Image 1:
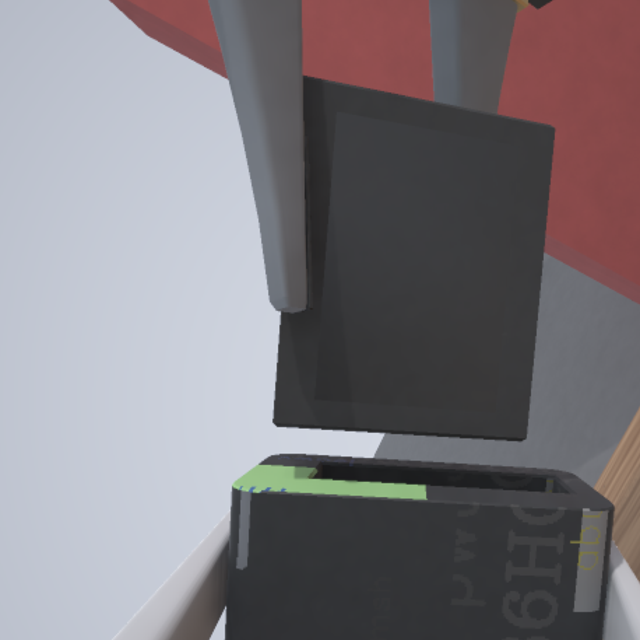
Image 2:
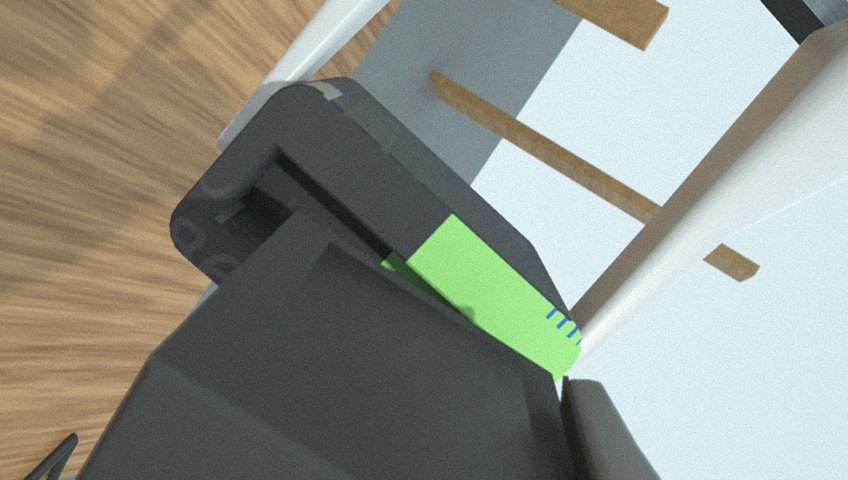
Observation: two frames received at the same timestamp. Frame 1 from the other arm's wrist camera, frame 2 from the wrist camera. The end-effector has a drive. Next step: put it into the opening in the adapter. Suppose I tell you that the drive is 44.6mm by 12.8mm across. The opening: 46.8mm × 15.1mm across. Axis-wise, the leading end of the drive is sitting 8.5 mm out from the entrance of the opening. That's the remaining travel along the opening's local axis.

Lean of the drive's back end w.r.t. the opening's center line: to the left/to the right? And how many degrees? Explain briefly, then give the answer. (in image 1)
Leading end at (400, 430)
50 mm back along its center line: (423, 155)
If it were straight, that would be at (419, 151)
The difference has a component of 3.9 px to the right
At about 5.6 px/mm, that's 3.9 / 5.6 = 0.7 mm
Its back end leans asin(0.7 / 50) = 1° that way, so its leading end points to the left
So: right, 1°
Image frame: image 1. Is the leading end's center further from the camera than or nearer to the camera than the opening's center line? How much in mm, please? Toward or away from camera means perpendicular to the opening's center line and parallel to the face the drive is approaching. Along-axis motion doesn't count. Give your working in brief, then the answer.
Image 1: leading end at (400, 430), opening at (442, 476)
Image 2: leading end at (403, 326), opening at (357, 283)
Let g be the gap along the axis, d the offset away from image 1's camera, and s the offset to the right in image 1
s ≈ -8.4 mm
In image 1 it looks 7.8 mm out along the axis: 0.98 g + 0.2 d + 0.01 s = 7.8
In image 2 it looks 3.9 mm out along the axis: 0.29 g + 0.87 d - 0.4 s = 3.9
Solving: g = 8.5 mm, d = -2.2 mm
So: nearer, 2.2 mm
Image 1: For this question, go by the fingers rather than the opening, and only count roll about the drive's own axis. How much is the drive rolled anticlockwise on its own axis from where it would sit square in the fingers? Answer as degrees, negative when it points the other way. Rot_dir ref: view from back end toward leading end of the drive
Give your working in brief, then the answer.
Across its leading end, its midline runs from (278, 423) to (511, 437)
Square in the fingers, that would run from (296, 432) to (478, 430)
So it's rolled about 32° clockwise
So: -32
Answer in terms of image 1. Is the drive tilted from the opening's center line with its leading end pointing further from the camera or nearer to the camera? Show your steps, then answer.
Leading end at (400, 430)
50 mm back along its center line: (423, 155)
If it were straight, that would be at (419, 151)
The difference has a component of 2.9 px further from the camera
At about 1.83 px/mm, that's 2.9 / 1.83 = 1.6 mm
Its back end leans asin(1.6 / 50) = 2° that way, so its leading end points nearer to the camera
So: nearer
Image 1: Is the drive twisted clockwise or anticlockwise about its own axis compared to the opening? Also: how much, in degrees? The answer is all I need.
anticlockwise, 10°
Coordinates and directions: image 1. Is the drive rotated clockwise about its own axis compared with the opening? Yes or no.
no
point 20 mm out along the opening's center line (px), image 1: (449, 371)
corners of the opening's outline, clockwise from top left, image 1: (322, 462), (554, 475), (573, 493), (310, 477)
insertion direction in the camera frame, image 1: [-0.07, 0.99, 0.08]
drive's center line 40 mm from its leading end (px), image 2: (375, 460)
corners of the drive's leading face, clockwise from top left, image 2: (299, 216), (544, 372), (501, 430), (259, 279)
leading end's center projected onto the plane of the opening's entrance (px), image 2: (405, 308)
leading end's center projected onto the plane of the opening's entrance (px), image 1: (397, 476)
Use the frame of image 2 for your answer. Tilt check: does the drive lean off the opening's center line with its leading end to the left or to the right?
right
